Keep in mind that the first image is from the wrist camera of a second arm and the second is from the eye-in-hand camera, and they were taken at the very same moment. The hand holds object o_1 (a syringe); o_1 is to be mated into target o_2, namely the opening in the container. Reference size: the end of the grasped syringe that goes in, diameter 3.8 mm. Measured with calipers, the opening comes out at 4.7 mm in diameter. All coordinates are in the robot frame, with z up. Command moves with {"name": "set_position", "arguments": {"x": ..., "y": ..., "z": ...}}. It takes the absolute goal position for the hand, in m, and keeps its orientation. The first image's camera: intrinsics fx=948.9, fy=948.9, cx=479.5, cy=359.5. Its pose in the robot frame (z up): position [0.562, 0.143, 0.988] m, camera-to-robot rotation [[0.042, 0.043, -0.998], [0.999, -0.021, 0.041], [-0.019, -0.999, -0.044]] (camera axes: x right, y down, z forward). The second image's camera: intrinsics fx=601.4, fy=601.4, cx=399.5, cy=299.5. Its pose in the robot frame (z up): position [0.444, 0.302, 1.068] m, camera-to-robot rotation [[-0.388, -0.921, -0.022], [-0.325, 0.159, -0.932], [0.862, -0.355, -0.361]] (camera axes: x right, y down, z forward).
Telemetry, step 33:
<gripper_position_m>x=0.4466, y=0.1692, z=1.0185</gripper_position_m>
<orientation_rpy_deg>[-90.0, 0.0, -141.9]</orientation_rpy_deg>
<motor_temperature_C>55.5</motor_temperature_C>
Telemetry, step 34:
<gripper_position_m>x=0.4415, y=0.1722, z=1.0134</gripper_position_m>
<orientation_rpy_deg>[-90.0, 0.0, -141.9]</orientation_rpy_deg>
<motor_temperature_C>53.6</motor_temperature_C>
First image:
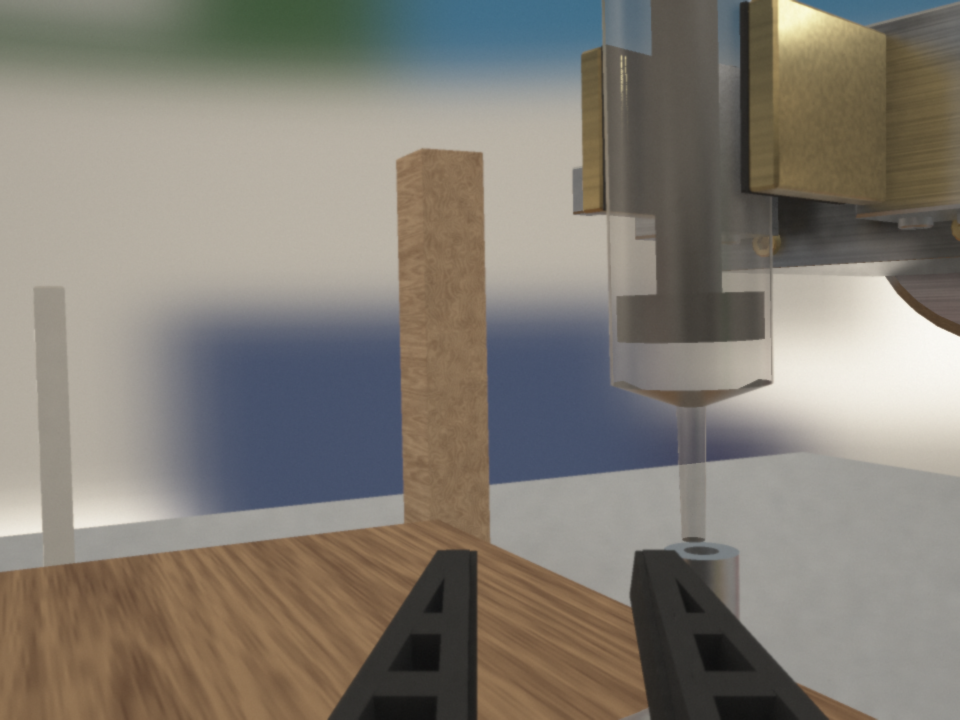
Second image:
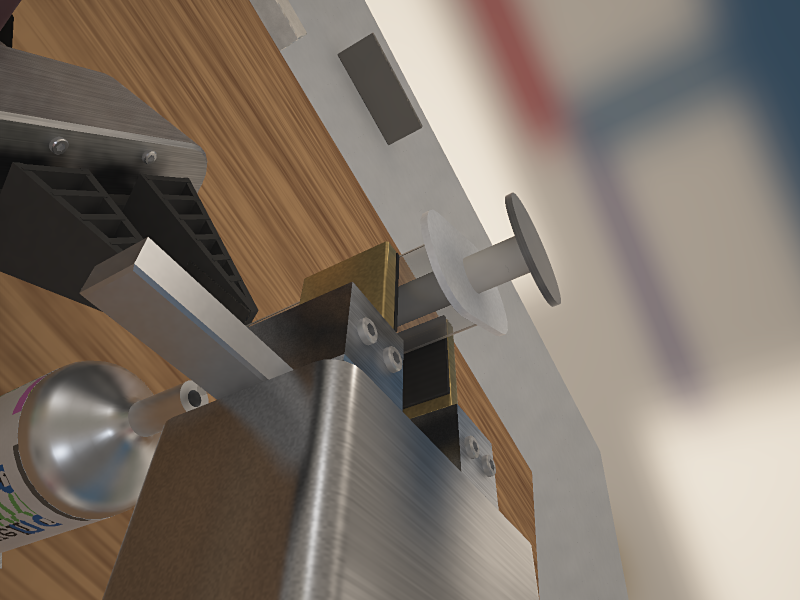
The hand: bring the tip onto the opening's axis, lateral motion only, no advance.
{"name": "set_position", "arguments": {"x": 0.4401, "y": 0.1736, "z": 1.0134}}
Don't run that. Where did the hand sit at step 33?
x=0.4466, y=0.1692, z=1.0185
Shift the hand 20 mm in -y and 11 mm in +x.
{"name": "set_position", "arguments": {"x": 0.4525, "y": 0.1522, "z": 1.0134}}
